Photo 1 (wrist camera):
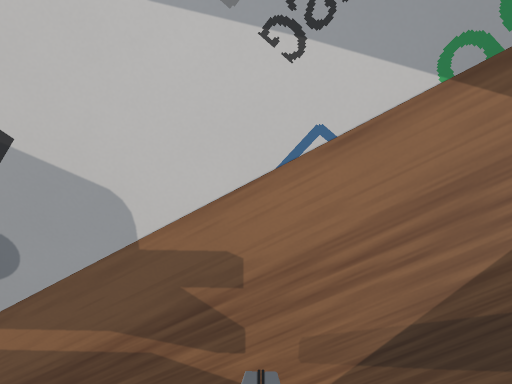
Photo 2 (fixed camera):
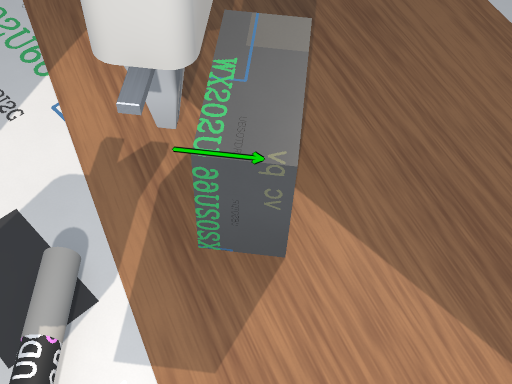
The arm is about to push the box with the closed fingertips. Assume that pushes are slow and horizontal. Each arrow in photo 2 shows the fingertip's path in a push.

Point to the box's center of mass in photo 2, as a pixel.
(254, 133)
